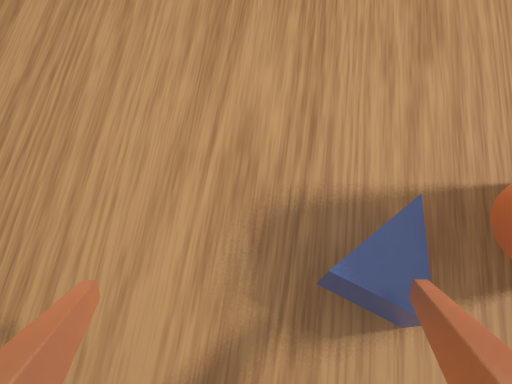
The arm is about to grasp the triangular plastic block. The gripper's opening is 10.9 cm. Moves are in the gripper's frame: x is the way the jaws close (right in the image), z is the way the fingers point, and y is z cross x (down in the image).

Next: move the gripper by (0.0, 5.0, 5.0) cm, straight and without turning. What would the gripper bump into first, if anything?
The triangular plastic block
